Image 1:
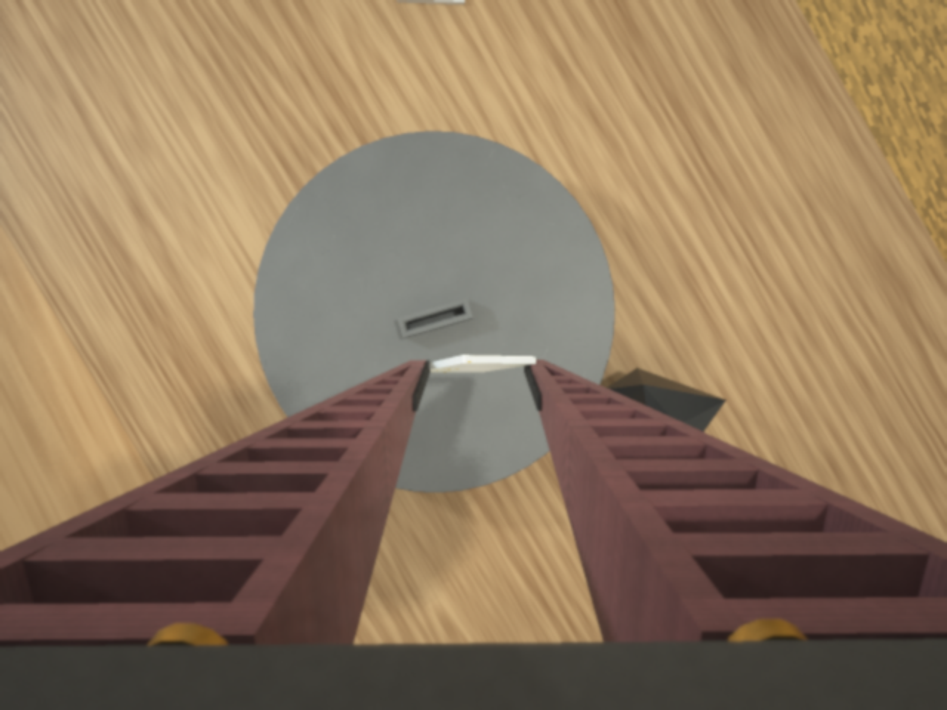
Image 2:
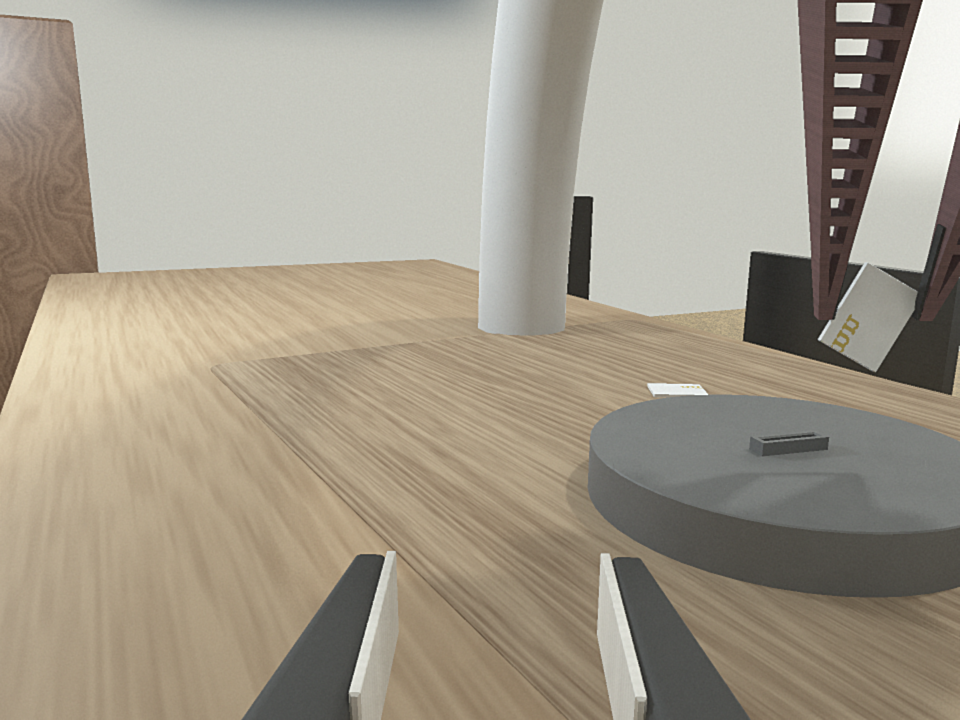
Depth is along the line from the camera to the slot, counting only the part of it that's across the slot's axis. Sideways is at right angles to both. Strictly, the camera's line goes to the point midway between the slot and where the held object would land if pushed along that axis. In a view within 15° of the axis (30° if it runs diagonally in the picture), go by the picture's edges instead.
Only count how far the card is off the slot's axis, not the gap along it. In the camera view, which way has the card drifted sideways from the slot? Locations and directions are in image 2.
To the right
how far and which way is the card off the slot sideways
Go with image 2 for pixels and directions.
17 mm right
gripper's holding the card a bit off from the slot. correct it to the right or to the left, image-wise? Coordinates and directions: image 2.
to the left
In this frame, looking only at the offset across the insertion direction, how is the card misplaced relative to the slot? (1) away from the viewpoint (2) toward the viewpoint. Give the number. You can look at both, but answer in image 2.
2
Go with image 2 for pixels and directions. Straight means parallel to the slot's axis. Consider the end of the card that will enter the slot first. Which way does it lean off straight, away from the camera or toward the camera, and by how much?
Toward the camera, 18°
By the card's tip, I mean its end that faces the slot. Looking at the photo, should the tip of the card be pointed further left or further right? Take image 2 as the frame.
It should be pointed further right.
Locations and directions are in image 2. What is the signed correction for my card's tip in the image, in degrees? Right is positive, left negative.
23°
